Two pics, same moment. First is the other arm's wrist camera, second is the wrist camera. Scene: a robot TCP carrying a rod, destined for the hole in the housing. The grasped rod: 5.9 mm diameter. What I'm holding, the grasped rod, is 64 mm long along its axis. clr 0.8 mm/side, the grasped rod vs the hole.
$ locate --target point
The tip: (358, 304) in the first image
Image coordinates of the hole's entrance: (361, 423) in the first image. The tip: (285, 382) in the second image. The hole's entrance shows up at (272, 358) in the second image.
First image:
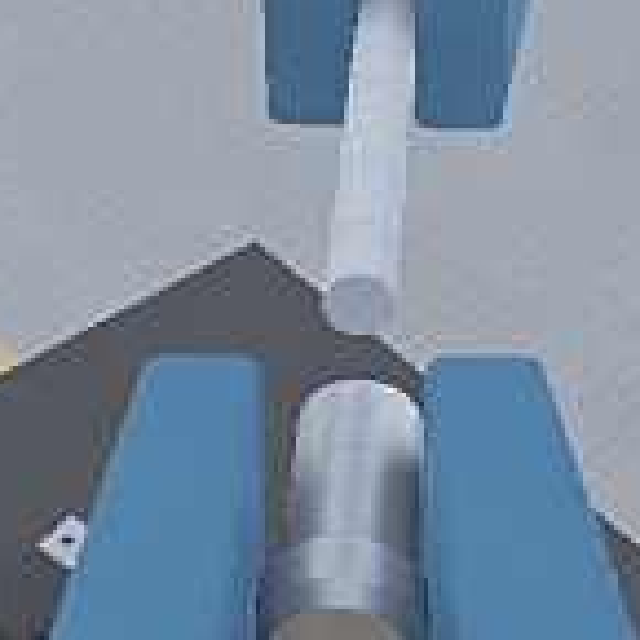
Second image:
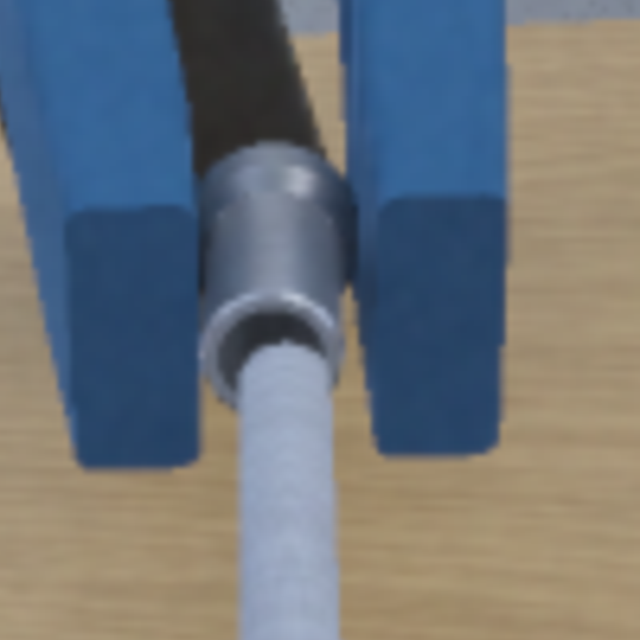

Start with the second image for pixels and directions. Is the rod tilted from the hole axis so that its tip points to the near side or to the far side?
near side
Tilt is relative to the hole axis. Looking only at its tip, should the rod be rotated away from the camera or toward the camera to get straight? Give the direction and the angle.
Away from the camera, 6°
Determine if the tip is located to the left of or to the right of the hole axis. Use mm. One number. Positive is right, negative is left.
+0.9
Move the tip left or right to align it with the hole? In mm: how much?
left, 0.9 mm
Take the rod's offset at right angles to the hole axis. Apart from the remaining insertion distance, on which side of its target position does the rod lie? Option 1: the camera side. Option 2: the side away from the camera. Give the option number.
1
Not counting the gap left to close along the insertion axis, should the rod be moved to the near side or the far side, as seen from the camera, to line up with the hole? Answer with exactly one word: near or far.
far
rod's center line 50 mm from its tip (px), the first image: (385, 27)
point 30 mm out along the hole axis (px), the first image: (384, 193)
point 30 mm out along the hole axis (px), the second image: (268, 577)
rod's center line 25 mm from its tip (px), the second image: (289, 612)
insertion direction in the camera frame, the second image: [-0.01, -0.40, 0.92]
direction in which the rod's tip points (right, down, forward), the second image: [-0.02, -0.50, 0.87]
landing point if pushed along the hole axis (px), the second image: (285, 313)
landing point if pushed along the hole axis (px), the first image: (349, 390)
